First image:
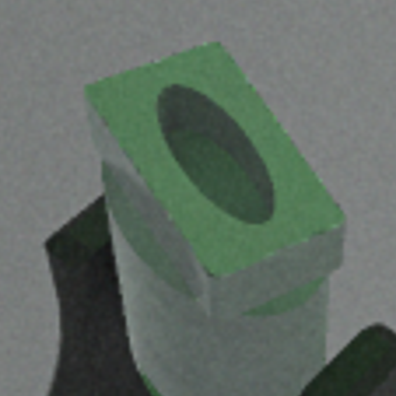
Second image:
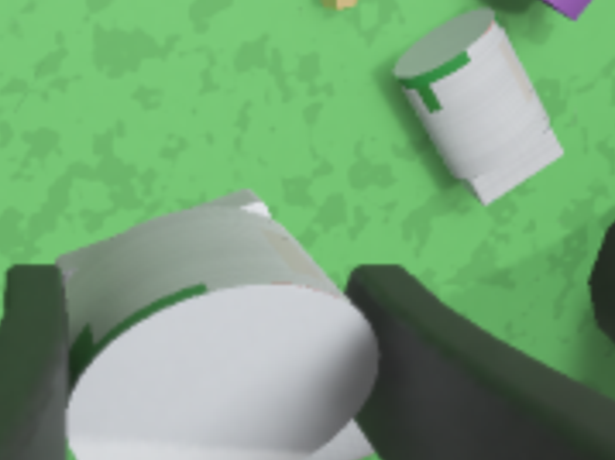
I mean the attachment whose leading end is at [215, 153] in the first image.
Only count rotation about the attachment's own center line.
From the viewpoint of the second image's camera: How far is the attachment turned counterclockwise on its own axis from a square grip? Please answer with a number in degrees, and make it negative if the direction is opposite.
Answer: 20

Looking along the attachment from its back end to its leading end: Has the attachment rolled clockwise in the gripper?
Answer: no

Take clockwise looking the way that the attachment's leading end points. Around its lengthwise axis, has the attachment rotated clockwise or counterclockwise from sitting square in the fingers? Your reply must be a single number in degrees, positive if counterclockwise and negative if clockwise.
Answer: 20
